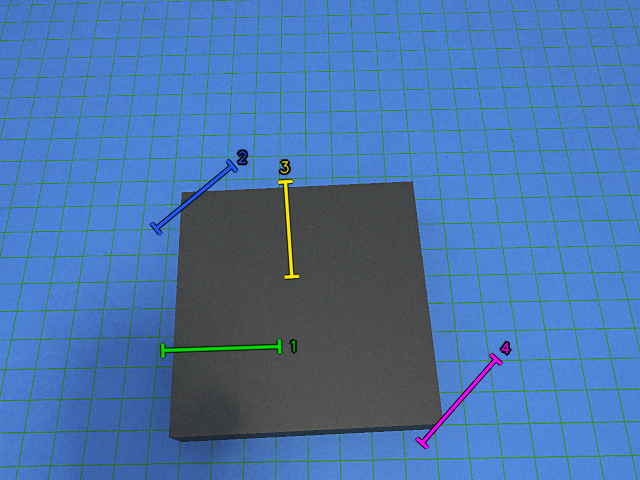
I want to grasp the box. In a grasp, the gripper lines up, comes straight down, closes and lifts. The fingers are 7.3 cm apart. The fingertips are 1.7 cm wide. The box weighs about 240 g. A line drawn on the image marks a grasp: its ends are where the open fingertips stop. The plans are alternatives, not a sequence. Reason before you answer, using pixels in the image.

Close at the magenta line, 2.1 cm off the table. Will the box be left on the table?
Open fingertips: (422, 443) and (496, 359)
Way in: clear.
The fingers overlap it by 1.3 cm from their tips.
They meet a corner or a slope.
That's too steep for friction to hold.
Answer: Yes.

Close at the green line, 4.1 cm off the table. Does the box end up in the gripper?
Open fingertips: (162, 350) and (279, 346)
Way in: clear.
Between the pads: nothing. They close 0.6 cm short of it.
Answer: No
